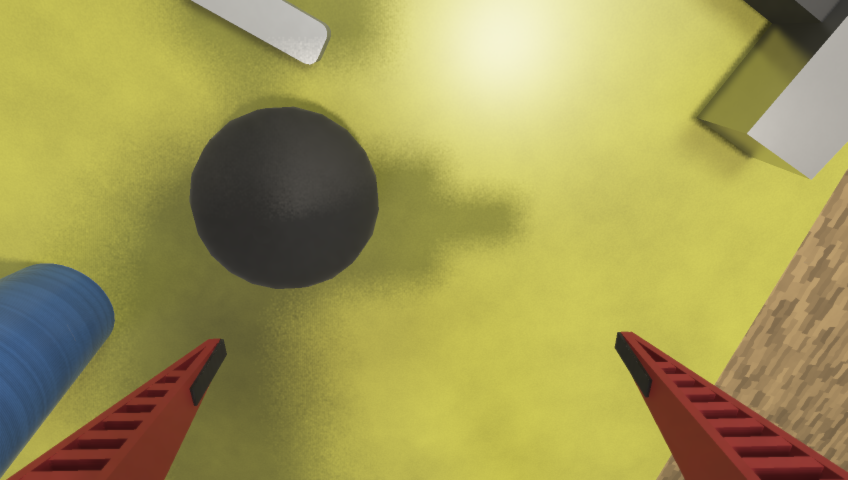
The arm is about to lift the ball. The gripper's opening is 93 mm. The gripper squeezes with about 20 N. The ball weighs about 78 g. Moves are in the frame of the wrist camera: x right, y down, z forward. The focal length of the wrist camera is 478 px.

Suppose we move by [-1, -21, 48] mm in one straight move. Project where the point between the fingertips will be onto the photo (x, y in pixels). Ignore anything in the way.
[419, 250]

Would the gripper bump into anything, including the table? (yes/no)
yes
